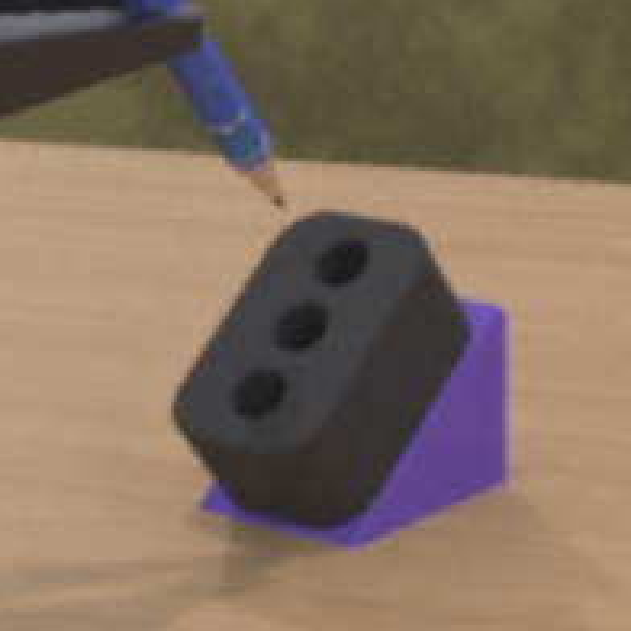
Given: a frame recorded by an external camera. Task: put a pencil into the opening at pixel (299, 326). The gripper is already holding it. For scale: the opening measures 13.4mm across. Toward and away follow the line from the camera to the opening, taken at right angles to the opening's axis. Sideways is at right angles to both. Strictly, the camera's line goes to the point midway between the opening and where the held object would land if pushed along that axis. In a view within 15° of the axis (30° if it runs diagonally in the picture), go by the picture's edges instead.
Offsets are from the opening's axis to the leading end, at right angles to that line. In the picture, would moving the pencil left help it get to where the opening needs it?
Yes
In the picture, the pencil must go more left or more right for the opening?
More left
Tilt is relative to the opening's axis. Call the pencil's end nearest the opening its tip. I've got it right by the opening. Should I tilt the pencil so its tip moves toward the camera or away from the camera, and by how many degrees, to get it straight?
Tip toward the camera, 3°
